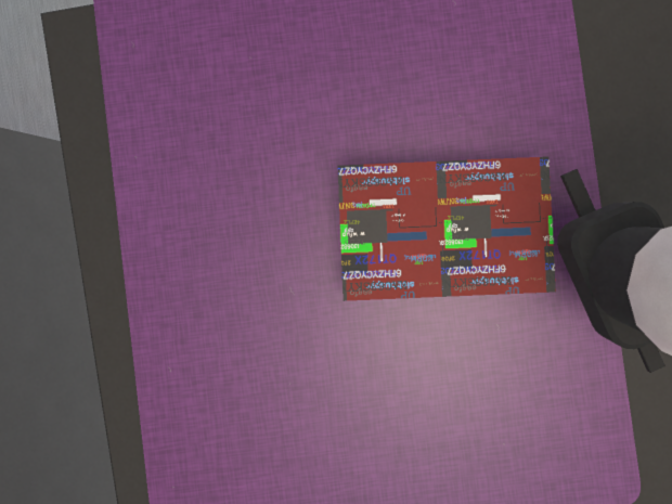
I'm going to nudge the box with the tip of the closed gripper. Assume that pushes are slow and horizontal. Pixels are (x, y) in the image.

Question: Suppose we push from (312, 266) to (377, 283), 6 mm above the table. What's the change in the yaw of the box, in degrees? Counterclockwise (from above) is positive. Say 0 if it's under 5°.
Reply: 18
